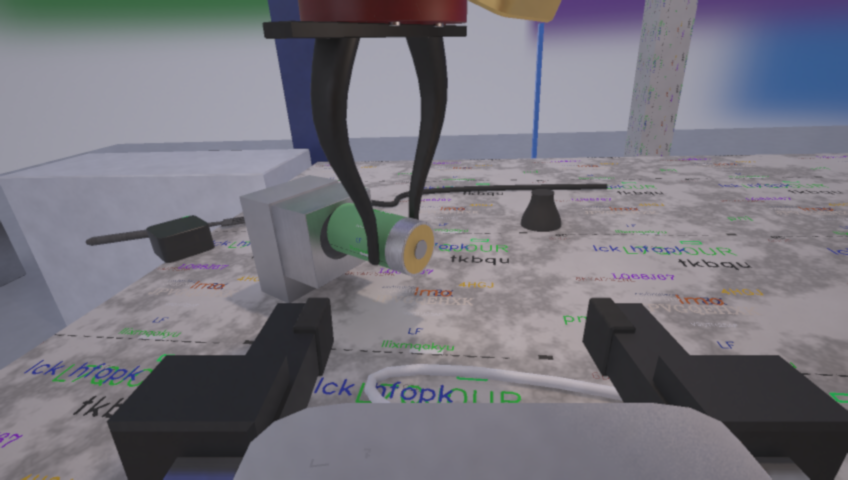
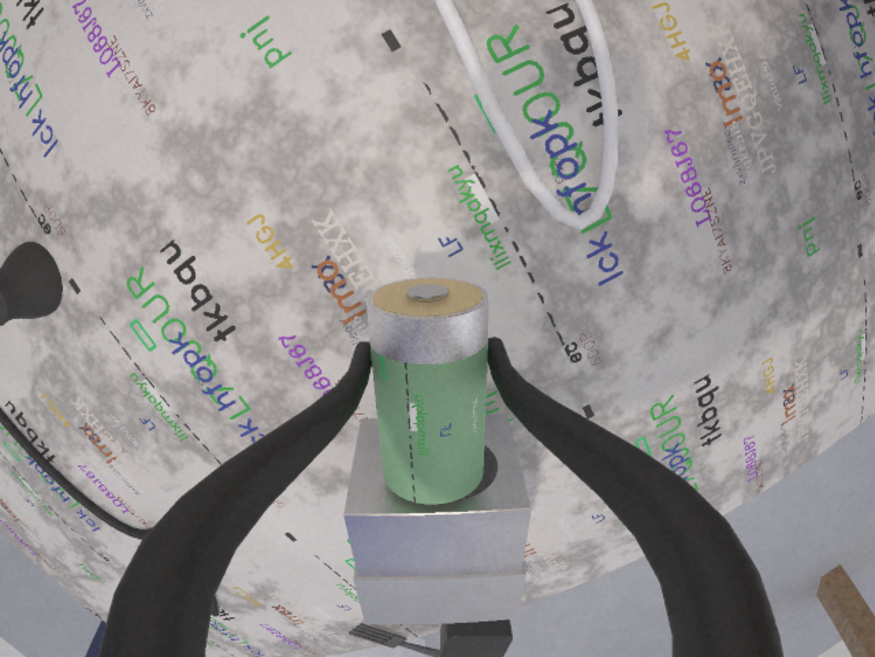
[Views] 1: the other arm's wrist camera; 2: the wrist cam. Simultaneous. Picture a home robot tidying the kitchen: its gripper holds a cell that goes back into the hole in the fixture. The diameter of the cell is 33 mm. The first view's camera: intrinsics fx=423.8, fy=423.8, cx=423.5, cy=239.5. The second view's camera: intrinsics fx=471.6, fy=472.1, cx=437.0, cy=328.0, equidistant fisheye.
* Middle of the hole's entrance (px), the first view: (340, 234)
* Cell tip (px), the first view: (345, 227)
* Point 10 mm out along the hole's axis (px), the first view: (351, 237)
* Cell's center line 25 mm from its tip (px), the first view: (373, 235)
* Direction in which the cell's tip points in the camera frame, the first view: [-0.81, -0.23, 0.55]
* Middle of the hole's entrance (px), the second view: (447, 465)
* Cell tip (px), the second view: (433, 470)
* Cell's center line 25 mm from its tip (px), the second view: (431, 407)
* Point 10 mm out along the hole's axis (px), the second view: (447, 442)
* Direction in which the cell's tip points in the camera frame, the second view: [0.02, 0.92, 0.40]
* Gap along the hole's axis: 0.9 mm
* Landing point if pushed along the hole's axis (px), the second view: (433, 472)
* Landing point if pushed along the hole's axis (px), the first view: (344, 227)
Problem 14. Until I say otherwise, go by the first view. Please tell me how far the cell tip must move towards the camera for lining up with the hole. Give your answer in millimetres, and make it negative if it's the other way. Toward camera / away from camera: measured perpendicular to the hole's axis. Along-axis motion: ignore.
2.4
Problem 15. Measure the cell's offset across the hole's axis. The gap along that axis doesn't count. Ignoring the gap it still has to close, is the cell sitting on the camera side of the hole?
No
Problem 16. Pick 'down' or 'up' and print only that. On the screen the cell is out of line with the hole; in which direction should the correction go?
down
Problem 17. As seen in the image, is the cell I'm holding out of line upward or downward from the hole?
upward
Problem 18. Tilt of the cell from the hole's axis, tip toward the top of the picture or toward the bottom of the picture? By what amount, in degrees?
Up, 1°
